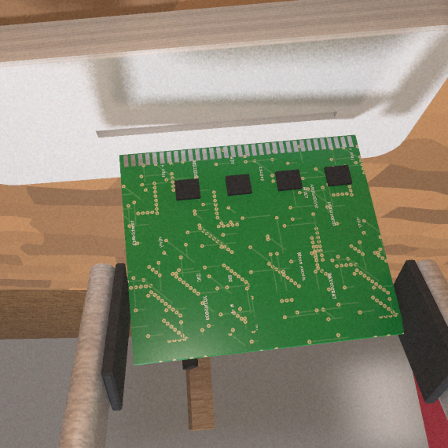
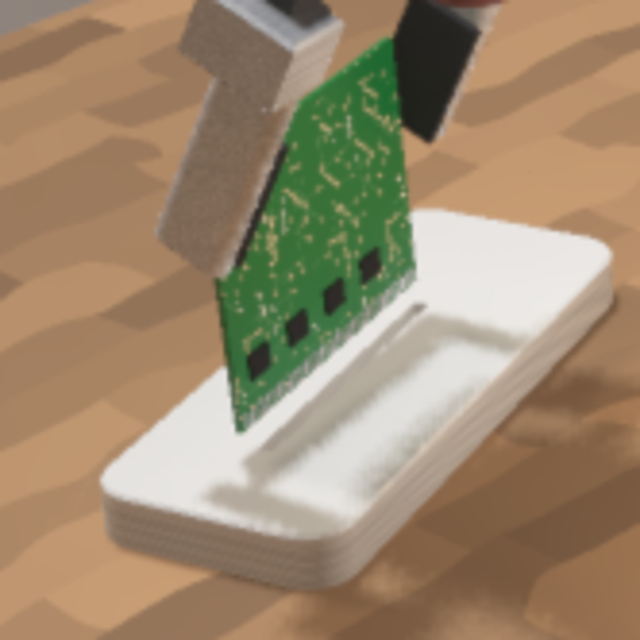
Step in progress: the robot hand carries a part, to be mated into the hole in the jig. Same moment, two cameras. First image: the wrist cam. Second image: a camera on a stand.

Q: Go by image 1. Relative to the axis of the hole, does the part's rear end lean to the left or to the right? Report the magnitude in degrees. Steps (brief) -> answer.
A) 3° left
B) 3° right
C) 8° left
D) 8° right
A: Leading end at [238, 145]
50 mm back along its center line: [267, 319]
If it were straight, that would be at [257, 319]
The difference has a component of 9.8 px to the right
At about 4.04 px/mm, that's 9.8 / 4.04 = 2.4 mm
Its rear end leans asin(2.4 / 50) = 3° that way, so its leading end points to the left
Answer: B
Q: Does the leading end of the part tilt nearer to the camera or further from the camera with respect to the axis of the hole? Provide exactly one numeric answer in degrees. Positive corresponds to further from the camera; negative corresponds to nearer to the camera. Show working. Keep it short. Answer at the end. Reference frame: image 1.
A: If it were straight, the part would be seen about 57° from end-on
It's seen about 60° from end-on
Its rear end leans 60 - 57 = 3° further from the camera, so its leading end points nearer to the camera
Answer: -3
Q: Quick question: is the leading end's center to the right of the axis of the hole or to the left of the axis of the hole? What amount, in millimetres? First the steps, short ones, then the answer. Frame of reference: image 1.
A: Leading end at [238, 145], hole at [215, 124]
Gap along the axis ≈ 7.5 mm
Pushed straight in, it lands at [236, 123]
Its miss has a component of 20.7 px to the right
Scale that way ≈ 3.46 px/mm
Offset = 20.7 / 3.46 = 6.0 mm
Answer: right, 6.0 mm
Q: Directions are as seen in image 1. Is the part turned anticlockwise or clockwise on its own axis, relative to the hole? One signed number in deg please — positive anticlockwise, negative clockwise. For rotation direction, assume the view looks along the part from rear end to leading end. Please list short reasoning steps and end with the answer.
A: Across its leading end, its midline runs from [124, 155] to [349, 136]
Matched to the hole, that would run from [125, 159] to [352, 131]
So it's rolled about 4° clockwise
Answer: -4
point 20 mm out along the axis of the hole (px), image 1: [221, 186]
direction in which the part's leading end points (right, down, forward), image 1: [-0.12, -0.95, 0.29]
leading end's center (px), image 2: [330, 354]
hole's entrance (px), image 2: [346, 373]
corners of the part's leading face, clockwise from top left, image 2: [239, 430], [408, 282], [414, 283], [245, 432]
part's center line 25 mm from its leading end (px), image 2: [317, 247]
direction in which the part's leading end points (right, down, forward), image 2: [0.08, 0.89, 0.46]
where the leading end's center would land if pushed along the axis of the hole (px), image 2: [332, 386]
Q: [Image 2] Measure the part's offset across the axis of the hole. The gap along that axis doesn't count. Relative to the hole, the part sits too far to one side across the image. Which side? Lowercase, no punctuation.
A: left
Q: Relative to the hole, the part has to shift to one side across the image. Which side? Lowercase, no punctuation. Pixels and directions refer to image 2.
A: right
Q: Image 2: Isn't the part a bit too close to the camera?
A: Yes
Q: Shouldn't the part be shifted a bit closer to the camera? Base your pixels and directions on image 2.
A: No
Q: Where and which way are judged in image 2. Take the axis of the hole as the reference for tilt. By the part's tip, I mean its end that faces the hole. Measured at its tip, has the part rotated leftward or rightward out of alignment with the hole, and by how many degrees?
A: Rightward, 3°
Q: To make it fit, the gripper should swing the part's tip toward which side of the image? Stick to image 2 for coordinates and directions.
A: Left
